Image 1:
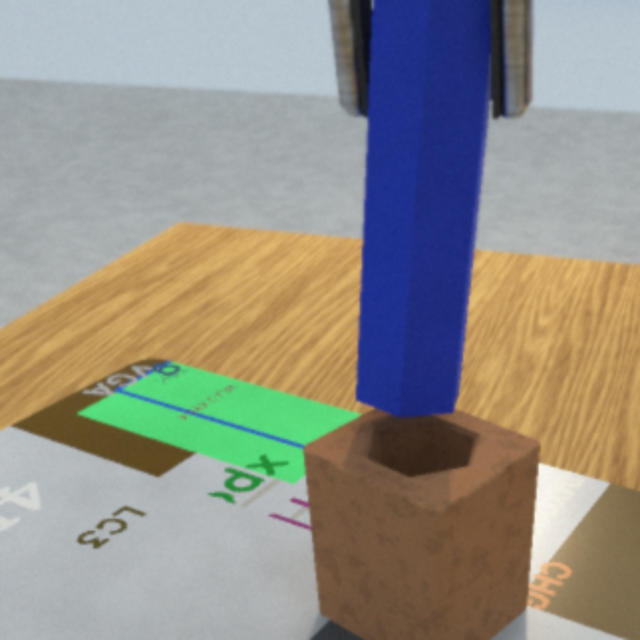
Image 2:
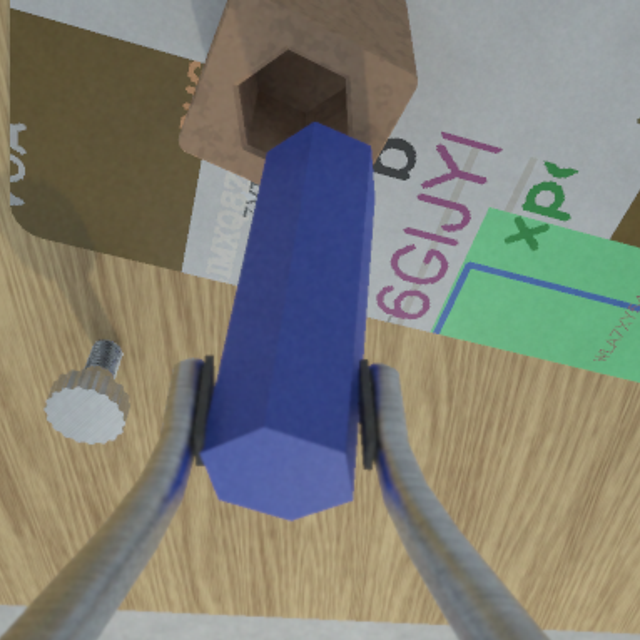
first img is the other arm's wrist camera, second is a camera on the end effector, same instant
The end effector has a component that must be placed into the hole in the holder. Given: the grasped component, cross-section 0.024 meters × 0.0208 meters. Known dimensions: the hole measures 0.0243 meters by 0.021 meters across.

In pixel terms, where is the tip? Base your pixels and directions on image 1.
[408, 397]
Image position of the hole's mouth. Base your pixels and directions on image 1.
[421, 444]
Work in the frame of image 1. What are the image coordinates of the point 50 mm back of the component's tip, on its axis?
[427, 140]
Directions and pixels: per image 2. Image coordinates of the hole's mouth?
[294, 114]
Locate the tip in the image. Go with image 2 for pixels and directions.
[322, 175]
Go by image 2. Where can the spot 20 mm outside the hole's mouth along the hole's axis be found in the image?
[288, 161]
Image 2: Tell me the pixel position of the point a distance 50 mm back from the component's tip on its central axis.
[296, 355]
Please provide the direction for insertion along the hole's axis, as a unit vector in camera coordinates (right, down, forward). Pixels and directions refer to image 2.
[0.03, -0.70, 0.71]
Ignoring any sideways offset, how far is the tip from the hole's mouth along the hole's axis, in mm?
5.3 mm
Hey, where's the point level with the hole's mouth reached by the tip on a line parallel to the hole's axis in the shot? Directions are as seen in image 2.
[322, 163]
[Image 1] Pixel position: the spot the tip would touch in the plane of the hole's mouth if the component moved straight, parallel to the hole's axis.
[408, 419]
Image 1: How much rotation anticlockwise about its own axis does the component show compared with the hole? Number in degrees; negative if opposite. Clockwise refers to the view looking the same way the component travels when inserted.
+2
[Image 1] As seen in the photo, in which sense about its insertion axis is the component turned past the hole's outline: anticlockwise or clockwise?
anticlockwise
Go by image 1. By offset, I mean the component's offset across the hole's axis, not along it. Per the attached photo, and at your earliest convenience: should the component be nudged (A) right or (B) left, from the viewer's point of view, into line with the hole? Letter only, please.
A
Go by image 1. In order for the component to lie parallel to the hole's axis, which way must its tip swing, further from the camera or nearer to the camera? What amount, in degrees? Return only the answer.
Further, 6 degrees
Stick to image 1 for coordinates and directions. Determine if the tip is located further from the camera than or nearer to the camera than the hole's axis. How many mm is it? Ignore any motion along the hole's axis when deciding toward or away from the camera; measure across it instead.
Further, 11.4 mm
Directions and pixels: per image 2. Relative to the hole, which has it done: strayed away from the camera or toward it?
away
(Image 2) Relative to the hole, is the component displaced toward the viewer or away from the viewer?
Away from the viewer
